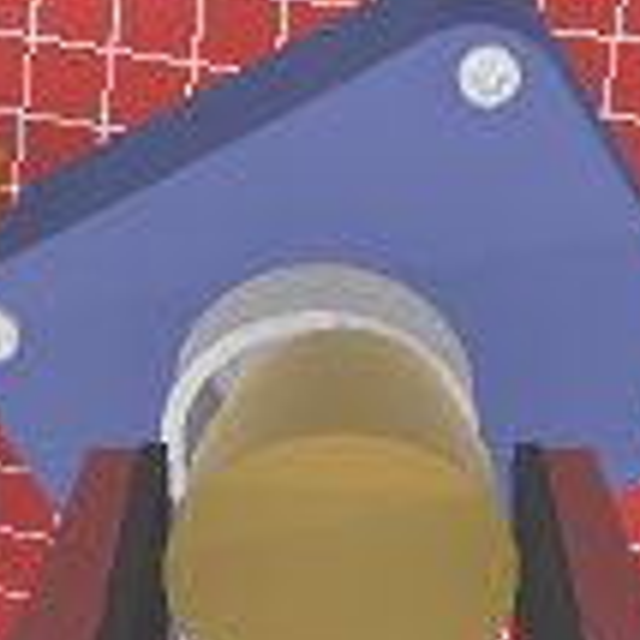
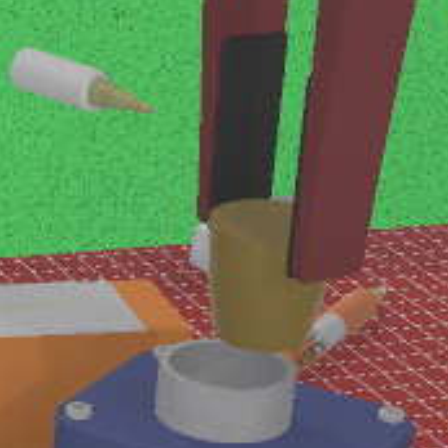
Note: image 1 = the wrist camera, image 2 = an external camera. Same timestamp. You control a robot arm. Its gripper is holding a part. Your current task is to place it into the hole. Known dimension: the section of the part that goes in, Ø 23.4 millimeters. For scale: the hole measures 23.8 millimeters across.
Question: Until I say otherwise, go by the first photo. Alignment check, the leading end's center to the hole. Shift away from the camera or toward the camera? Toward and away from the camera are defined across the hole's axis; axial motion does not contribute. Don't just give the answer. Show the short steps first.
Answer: The first photo: leading end at (340,428), hole at (319,452)
The second photo: leading end at (261,332), hole at (228,364)
Let g be the gap along the axis, d the offset away from the first photo's camera, and s the offset to the right in the first photo
s ≈ 1.7 mm
In the first photo it looks -2.1 mm out along the axis: 0.46 g + 0.89 d - 0.01 s = -2.1
In the second photo it looks 7.0 mm out along the axis: 0.92 g - 0.21 d - 0.31 s = 7.0
Solving: g = 6.8 mm, d = -5.9 mm
Final answer: Away
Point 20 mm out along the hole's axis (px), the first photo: (311,568)
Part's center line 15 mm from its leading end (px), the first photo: (340,521)
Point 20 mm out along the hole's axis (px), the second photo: (238,270)
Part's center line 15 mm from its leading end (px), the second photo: (269,262)
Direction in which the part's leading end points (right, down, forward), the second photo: [-0.05, 0.87, 0.49]
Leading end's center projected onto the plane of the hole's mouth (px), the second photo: (257,364)
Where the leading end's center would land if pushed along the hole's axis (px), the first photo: (342,393)
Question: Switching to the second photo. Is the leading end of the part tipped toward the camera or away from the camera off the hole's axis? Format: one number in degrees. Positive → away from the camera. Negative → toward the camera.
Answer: 2
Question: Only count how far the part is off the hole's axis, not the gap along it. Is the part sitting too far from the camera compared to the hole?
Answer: Yes
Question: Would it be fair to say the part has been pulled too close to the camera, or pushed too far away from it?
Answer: pushed
